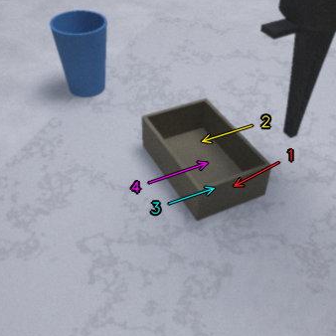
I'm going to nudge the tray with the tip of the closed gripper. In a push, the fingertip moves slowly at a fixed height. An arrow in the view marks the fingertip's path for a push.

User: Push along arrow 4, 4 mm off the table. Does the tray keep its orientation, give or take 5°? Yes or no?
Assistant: Yes
